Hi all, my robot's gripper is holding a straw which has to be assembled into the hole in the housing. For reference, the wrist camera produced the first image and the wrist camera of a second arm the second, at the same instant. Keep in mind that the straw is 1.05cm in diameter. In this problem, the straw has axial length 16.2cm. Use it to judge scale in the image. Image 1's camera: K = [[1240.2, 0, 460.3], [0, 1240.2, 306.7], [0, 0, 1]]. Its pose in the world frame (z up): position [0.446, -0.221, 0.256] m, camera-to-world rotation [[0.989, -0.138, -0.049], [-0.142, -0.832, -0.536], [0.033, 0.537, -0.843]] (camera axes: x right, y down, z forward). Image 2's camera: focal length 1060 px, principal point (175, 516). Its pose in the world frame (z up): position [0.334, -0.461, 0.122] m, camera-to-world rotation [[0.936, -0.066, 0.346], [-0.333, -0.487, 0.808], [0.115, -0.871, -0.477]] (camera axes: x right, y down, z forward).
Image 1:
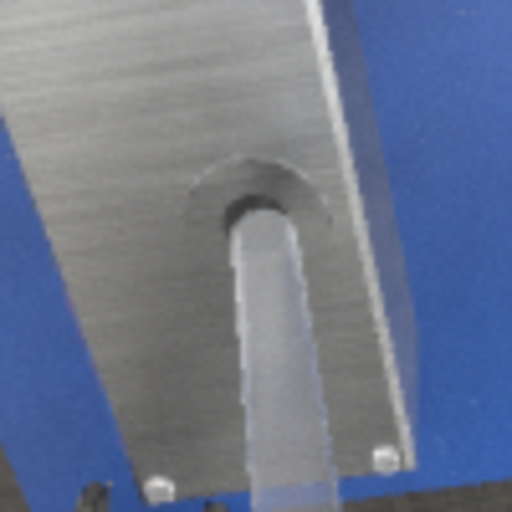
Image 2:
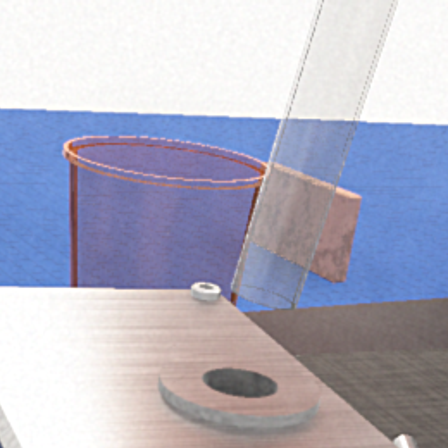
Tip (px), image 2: (263, 297)

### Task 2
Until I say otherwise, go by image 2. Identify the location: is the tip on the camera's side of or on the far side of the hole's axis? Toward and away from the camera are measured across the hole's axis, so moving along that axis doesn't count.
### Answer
Far side

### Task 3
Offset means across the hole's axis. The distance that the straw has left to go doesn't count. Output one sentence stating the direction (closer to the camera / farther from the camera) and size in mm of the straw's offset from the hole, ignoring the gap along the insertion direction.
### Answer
The straw is 4.9 mm farther from the camera.

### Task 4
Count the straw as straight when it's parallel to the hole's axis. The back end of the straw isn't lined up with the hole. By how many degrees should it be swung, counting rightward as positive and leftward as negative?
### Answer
-9°

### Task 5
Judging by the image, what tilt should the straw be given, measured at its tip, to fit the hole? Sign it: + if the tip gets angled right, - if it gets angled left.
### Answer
9°
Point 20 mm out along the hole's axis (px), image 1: (243, 283)
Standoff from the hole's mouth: 12.4 mm
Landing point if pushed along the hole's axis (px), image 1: (271, 203)
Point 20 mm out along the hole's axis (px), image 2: (259, 255)
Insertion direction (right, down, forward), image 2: [-0.12, 0.87, 0.48]
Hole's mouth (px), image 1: (256, 224)
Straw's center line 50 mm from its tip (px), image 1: (285, 419)
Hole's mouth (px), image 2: (240, 382)
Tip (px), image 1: (264, 238)
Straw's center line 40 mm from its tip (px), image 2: (351, 20)
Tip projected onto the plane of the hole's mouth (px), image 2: (251, 373)

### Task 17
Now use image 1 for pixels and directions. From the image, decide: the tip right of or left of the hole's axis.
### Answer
Right

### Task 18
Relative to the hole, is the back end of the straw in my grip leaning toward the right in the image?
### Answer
Yes
